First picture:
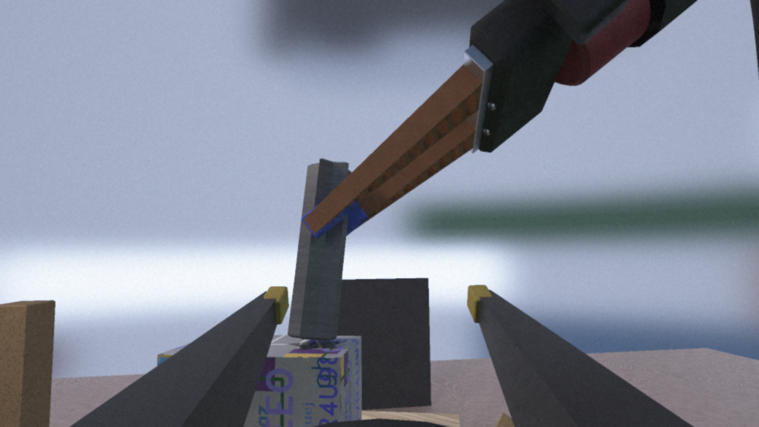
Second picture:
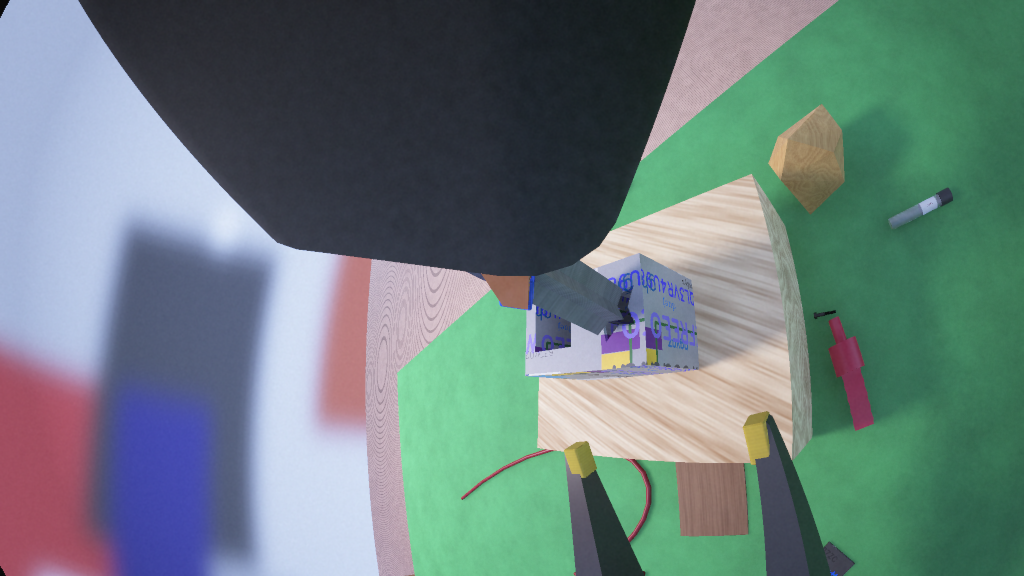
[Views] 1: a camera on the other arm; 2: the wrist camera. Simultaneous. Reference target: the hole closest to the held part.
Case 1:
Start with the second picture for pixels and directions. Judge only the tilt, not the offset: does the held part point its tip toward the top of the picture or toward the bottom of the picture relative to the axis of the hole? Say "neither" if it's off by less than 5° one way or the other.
Down
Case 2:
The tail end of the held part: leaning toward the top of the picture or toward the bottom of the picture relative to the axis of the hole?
Up
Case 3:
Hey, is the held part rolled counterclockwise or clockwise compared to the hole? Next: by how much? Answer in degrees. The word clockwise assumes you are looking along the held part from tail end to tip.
4° counterclockwise
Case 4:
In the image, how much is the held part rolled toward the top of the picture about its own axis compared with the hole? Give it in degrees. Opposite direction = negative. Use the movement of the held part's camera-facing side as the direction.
4
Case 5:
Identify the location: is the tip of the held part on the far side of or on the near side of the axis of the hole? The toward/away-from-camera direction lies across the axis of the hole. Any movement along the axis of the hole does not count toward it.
Far side
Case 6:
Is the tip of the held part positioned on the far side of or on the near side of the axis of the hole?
Far side
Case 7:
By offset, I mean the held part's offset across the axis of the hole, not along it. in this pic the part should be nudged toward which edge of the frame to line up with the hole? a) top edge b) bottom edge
a
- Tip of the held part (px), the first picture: x=312, y=339
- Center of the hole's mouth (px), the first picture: x=317, y=344
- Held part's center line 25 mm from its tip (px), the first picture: x=317, y=292
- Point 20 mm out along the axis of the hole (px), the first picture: x=317, y=307
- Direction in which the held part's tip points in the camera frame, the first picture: [-0.08, 0.97, -0.23]
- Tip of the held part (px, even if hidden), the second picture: x=606, y=310
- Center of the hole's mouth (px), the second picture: x=613, y=310
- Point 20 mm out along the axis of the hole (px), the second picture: x=588, y=303
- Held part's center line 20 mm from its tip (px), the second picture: x=583, y=296
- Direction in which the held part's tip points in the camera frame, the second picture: [0.73, 0.36, 0.58]
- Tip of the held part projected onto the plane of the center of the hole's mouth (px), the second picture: x=609, y=311
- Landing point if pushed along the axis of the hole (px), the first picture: x=312, y=344
